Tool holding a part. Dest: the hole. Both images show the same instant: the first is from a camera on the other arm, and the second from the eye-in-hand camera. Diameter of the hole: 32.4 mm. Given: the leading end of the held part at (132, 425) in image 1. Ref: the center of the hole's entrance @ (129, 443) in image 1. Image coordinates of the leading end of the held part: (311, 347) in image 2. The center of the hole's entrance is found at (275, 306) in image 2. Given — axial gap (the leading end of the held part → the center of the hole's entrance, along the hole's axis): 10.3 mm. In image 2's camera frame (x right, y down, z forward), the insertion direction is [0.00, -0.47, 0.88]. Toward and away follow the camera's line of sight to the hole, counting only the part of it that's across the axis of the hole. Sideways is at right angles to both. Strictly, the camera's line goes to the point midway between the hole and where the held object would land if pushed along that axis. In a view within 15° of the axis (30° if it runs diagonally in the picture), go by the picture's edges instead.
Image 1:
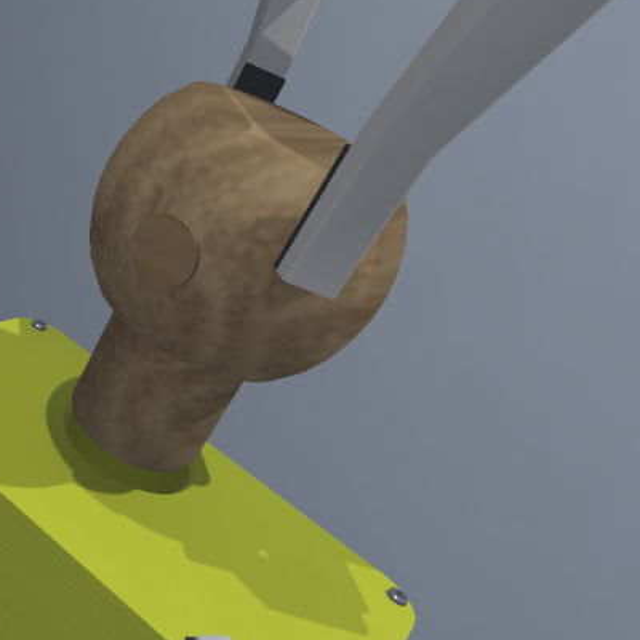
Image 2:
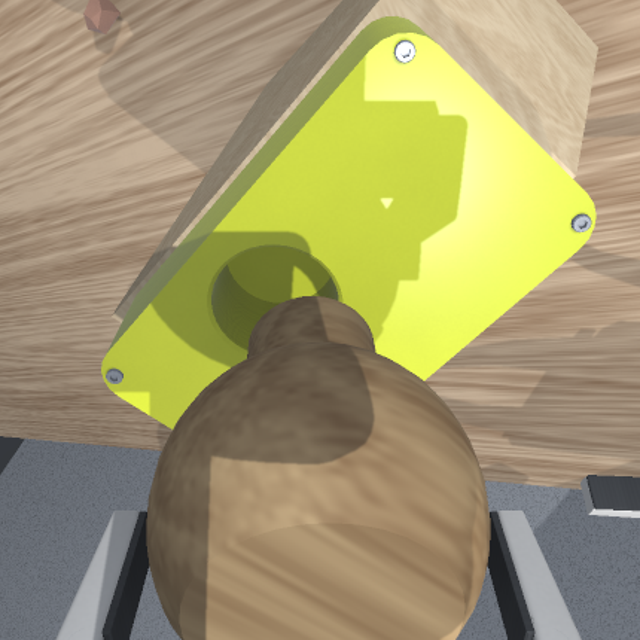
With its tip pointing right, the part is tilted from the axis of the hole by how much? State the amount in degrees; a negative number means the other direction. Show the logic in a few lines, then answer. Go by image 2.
Tip at (311, 347)
50 mm back along its center line: (318, 511)
If it were straight, that would be at (308, 509)
The difference has a component of 10.0 px right
At about 5.74 px/mm, that's 10.0 / 5.74 = 1.7 mm
Its rear end leans asin(1.7 / 50) = 2° that way, so its tip points left
=> -2
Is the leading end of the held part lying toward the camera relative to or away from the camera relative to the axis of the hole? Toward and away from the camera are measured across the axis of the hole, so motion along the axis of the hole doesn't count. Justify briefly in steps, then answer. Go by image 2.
Image 2: tip at (311, 347), hole at (275, 306)
Image 1: tip at (132, 425), hole at (129, 443)
Let g be the gap along the axis, d the offset away from image 2's camera, and s the offset to the right in image 2
s ≈ 9.6 mm
In image 2 it looks 8.8 mm out along the axis: 0.51 g + 0.86 d - 0.05 s = 8.8
In image 1 it looks 3.7 mm out along the axis: 0.87 g - 0.17 d - 0.47 s = 3.7
Solving: g = 10.3 mm, d = 4.7 mm
=> away
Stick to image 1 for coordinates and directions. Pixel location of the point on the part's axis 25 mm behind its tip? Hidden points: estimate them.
(183, 334)
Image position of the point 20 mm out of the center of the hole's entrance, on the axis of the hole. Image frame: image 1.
(167, 375)
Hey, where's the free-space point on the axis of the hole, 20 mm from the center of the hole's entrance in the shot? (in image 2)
(269, 351)
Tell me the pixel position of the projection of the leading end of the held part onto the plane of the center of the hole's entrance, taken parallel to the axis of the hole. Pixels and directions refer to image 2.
(311, 324)
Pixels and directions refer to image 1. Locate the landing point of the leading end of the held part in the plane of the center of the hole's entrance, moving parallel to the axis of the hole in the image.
(113, 460)
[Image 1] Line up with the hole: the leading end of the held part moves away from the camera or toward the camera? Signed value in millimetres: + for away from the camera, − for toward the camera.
10.6
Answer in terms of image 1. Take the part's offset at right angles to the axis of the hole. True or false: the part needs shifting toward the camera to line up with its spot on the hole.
False
